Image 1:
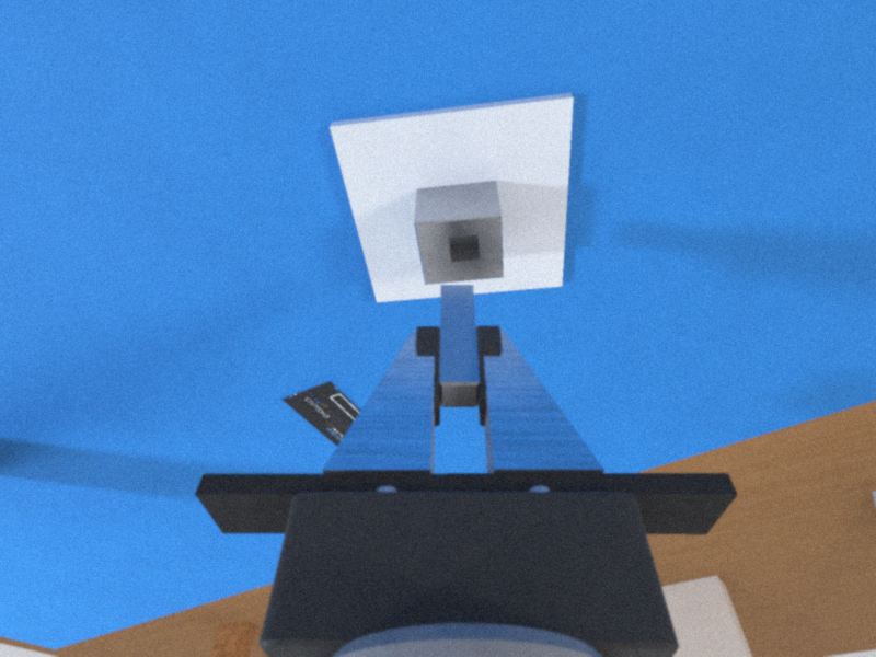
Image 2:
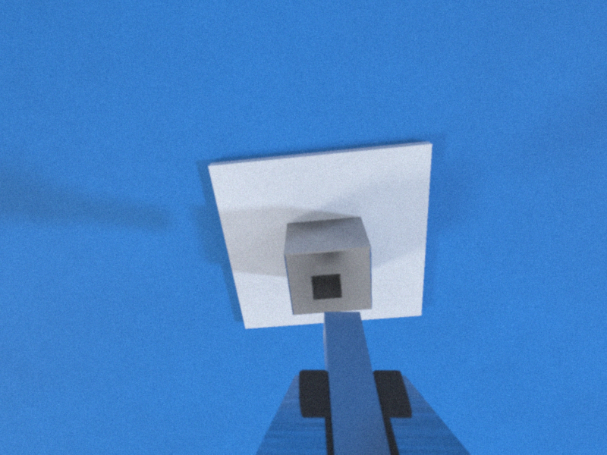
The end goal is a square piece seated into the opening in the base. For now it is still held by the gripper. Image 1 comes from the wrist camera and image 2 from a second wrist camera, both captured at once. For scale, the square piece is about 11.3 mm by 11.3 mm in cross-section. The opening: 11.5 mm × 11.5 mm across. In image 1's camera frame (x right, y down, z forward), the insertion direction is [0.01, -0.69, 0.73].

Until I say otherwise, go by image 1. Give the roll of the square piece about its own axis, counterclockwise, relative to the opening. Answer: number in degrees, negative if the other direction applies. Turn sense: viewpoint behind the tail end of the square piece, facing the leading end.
-6
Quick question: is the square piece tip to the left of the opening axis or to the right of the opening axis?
Left
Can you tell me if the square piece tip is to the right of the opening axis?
No
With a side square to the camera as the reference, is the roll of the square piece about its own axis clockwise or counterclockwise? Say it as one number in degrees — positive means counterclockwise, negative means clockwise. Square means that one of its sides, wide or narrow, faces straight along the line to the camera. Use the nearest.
-1
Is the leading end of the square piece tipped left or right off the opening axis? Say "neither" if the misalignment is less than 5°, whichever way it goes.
neither
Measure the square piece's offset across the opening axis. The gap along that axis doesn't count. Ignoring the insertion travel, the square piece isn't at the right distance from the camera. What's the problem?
It's too far from the camera.
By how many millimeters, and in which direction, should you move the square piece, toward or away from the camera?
3.2 mm toward the camera
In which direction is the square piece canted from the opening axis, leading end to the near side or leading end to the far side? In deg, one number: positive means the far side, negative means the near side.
0
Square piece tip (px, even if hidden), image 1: (456, 295)
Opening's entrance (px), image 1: (464, 248)
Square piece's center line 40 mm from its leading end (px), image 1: (459, 381)
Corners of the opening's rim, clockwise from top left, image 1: (447, 237), (478, 234), (480, 259), (450, 262)
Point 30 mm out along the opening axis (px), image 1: (466, 298)
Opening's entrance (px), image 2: (326, 287)
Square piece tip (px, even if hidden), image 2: (340, 323)
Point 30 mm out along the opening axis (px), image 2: (331, 344)
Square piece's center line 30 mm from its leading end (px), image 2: (352, 408)
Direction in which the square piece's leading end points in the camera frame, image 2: [0.00, -0.45, 0.90]
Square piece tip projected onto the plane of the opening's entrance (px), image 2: (335, 280)
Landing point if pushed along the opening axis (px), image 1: (455, 255)
